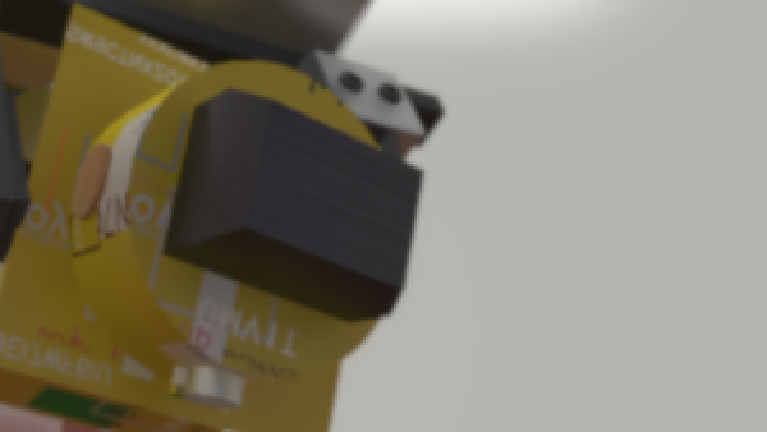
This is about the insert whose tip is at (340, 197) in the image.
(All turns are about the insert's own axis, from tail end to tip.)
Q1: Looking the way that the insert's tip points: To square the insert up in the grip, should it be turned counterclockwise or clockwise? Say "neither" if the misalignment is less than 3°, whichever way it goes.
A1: clockwise

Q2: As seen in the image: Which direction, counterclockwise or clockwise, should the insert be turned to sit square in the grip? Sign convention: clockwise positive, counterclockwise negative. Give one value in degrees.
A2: -8

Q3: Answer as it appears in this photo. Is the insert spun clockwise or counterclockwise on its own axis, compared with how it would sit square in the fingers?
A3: clockwise

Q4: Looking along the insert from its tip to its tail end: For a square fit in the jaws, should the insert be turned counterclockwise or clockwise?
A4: counterclockwise
